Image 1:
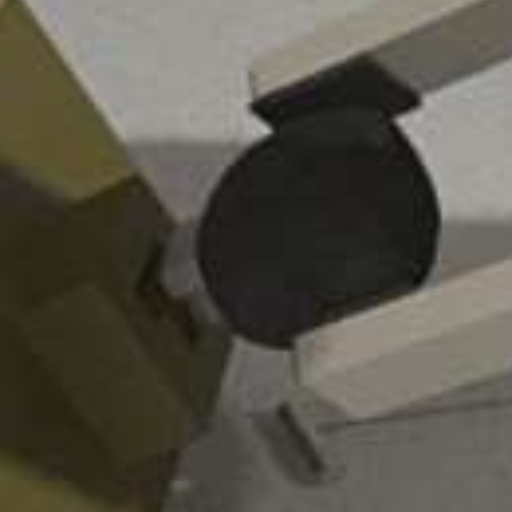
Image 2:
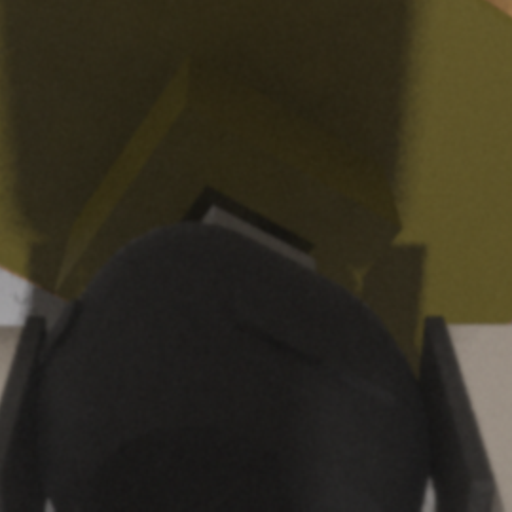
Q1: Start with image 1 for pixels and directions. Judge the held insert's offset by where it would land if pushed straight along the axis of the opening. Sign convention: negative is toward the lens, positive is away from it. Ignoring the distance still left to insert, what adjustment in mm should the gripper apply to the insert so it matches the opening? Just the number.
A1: 0.8
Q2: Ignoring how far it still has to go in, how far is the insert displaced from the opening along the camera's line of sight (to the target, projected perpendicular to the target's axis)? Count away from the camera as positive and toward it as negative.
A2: -0.8 mm
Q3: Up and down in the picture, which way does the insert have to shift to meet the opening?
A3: Down
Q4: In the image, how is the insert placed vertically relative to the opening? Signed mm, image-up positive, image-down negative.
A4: +1.2 mm
